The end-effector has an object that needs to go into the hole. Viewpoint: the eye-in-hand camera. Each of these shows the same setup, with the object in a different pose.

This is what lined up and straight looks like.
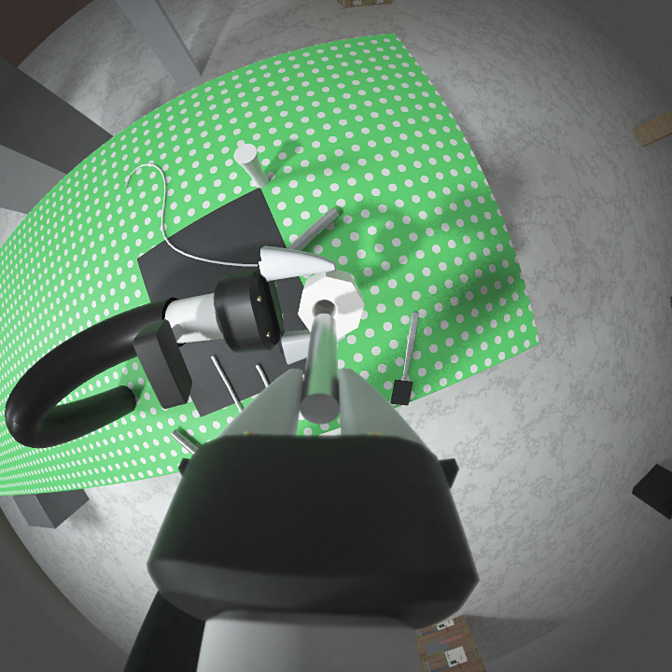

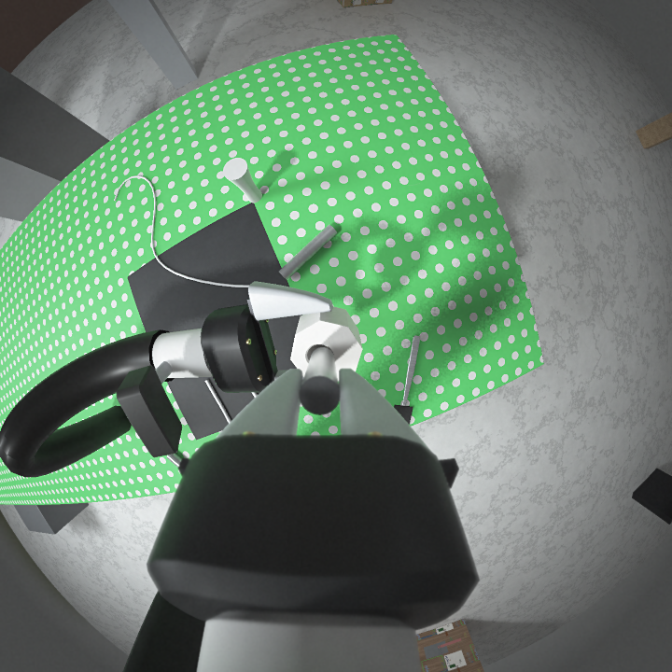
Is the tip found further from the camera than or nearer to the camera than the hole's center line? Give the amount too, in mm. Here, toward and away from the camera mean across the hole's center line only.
0.4 mm further
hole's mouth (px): [319, 356]
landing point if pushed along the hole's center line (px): [322, 356]

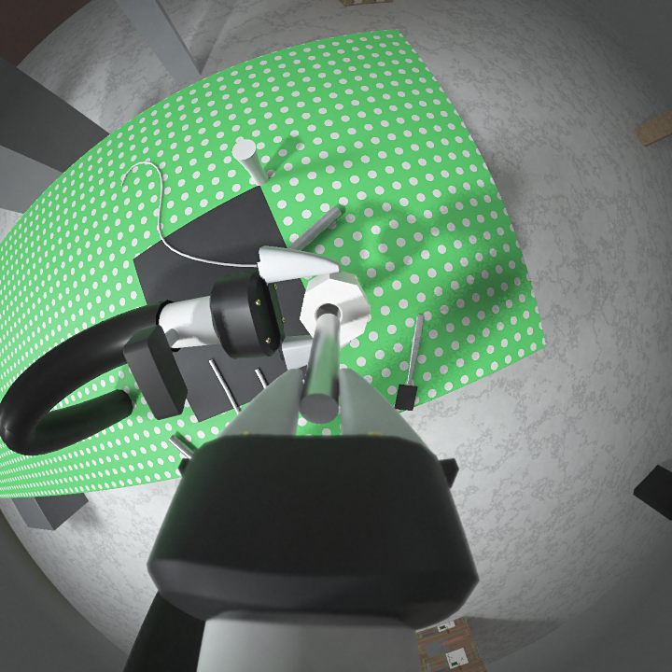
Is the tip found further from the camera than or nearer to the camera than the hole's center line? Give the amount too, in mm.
2.3 mm further
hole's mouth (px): [328, 315]
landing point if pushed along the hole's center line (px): [328, 318]
